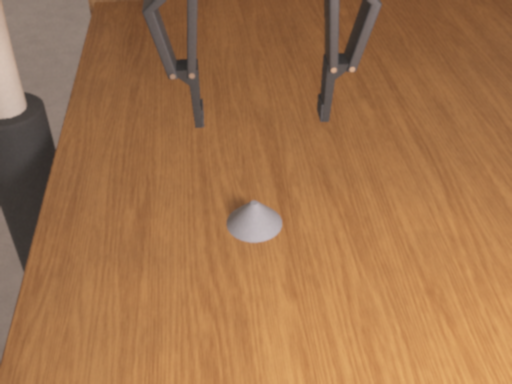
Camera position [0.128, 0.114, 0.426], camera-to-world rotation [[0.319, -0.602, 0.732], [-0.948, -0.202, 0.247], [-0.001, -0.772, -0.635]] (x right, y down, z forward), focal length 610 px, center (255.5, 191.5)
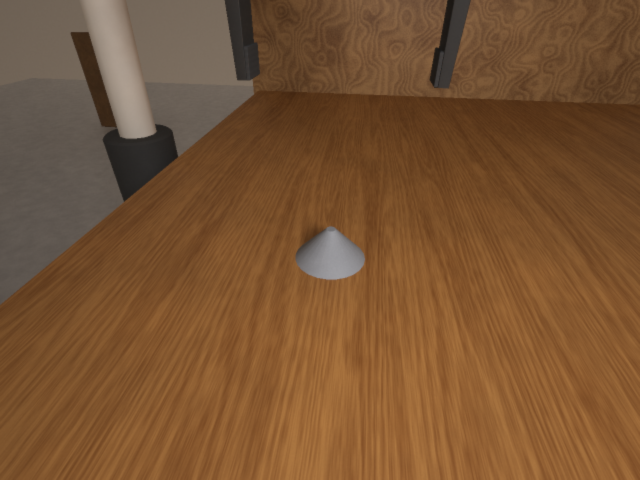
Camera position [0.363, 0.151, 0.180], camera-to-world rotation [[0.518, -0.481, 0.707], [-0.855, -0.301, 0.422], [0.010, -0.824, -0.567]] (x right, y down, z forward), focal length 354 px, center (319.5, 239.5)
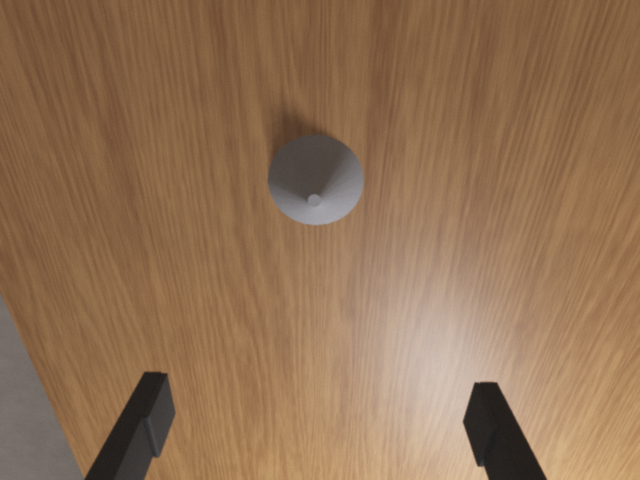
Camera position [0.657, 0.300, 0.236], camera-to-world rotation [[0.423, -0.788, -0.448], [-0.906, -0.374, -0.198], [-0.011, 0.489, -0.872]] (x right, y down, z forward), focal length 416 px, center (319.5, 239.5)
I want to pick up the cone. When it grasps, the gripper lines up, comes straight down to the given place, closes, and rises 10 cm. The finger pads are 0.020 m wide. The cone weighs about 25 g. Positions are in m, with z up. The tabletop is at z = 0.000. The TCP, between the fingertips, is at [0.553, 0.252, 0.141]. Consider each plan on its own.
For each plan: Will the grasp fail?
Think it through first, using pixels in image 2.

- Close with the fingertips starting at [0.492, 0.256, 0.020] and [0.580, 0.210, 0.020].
Open fingertips: [281, 299] and [399, 252]
Their height above the table: 0.020 m
Way in: clear.
Between the pads: nothing. They close 0.024 m to the side of it.
Answer: Yes

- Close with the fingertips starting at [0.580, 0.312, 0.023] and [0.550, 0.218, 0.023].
Open fingertips: [290, 212] and [375, 267]
Their height above the table: 0.023 m
Way in: clear.
The fingers overlap it by 0.004 m from their tips.
They meet a corner or a slope.
That's too steep for friction to hold.
Answer: Yes
